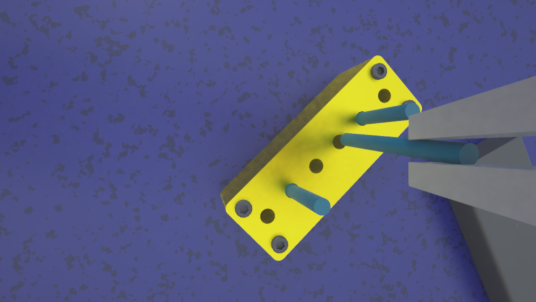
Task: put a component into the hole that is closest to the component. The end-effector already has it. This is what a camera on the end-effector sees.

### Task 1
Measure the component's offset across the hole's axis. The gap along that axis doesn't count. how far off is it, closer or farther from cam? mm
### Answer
farther, 2.1 mm
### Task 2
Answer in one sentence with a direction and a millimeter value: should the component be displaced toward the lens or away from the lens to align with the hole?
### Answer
It should be displaced 2.1 mm toward the lens.
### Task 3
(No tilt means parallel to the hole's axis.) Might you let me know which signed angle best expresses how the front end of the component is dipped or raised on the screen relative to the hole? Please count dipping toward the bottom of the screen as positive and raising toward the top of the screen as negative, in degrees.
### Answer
-4°
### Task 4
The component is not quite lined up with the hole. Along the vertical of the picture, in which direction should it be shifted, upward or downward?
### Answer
Downward
